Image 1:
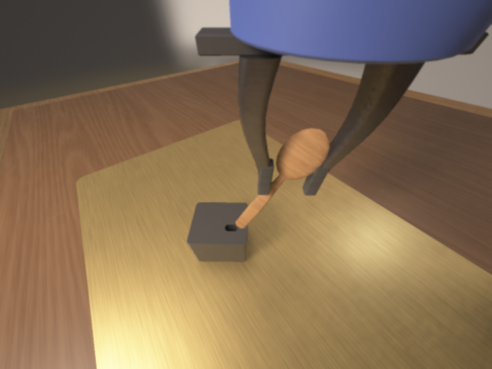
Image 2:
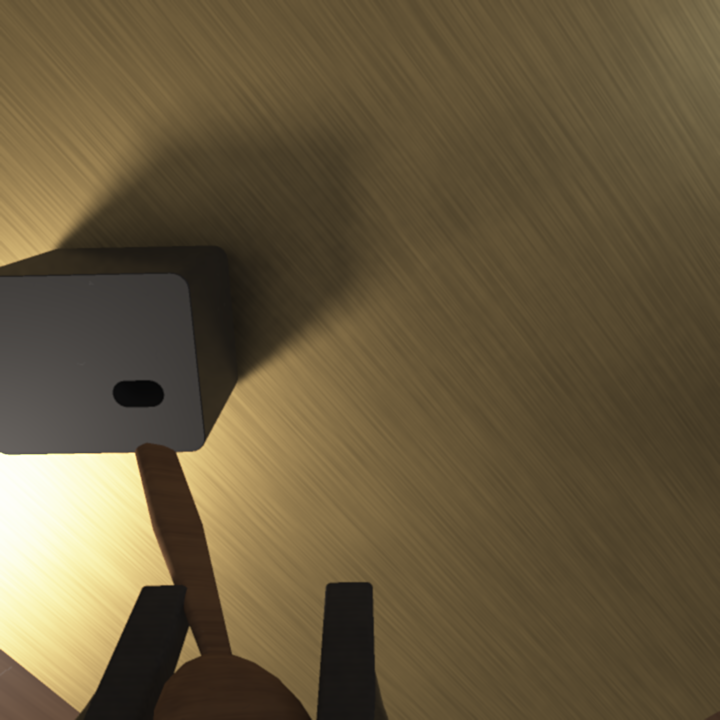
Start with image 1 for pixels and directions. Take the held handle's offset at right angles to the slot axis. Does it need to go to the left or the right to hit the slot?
left

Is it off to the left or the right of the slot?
right

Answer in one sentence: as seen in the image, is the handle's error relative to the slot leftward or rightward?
Its error is rightward.

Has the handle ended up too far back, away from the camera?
No

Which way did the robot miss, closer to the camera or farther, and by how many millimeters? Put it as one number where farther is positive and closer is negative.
-11 mm

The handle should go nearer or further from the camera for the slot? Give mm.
Further, 11 mm.

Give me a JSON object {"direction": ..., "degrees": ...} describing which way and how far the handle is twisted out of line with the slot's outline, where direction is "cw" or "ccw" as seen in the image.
{"direction": "cw", "degrees": 23}

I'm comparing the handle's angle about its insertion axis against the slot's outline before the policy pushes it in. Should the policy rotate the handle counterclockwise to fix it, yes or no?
Yes.

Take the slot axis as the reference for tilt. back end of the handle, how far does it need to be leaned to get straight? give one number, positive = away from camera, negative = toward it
+6°

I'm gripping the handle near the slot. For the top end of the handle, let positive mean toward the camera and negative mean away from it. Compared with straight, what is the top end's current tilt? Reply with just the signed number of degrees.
6

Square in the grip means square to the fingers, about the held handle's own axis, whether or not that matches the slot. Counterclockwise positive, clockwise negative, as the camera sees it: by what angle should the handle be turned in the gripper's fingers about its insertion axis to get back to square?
24°

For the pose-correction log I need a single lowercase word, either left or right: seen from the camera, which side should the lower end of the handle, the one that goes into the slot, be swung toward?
right

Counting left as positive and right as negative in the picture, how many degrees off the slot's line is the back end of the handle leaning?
-23°

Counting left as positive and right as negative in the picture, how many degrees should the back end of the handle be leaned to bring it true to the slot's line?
23°
